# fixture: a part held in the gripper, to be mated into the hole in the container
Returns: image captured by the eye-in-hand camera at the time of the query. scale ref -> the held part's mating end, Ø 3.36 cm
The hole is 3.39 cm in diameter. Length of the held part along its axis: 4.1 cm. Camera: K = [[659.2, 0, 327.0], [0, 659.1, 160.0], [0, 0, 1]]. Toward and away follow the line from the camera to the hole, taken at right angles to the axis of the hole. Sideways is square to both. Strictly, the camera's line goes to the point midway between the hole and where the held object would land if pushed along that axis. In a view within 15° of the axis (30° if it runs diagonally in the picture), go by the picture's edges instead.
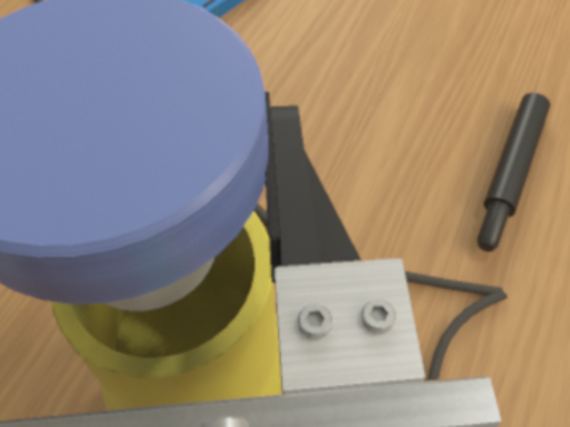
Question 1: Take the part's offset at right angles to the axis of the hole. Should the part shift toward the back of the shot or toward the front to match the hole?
Toward the front

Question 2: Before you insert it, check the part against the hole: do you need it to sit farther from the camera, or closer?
Closer

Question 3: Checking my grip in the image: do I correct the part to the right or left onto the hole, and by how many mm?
Right, 1.4 mm

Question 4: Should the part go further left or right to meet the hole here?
right

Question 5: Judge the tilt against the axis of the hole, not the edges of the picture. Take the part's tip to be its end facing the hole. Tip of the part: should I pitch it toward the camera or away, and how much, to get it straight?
Away, 2°

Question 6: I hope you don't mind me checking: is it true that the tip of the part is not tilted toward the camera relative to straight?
No

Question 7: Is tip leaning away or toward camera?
toward
